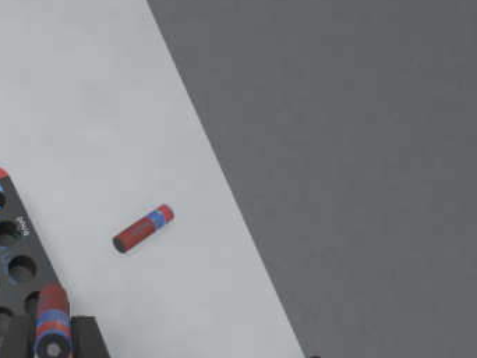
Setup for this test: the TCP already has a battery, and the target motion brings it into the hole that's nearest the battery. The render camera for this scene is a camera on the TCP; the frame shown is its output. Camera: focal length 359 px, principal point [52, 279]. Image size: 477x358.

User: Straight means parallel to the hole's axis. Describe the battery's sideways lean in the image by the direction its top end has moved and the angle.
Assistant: Left, 8°
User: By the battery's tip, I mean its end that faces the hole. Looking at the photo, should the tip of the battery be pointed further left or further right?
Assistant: It should be pointed further left.
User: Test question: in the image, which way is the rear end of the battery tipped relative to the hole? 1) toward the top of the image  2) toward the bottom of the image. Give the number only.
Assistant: 2
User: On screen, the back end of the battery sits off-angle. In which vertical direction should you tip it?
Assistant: Up
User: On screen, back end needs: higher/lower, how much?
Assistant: Higher, 35°
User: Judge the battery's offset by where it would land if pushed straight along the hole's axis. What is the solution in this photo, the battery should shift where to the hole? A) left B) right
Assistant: A
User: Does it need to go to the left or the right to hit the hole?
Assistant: left
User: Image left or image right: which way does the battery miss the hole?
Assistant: Image right
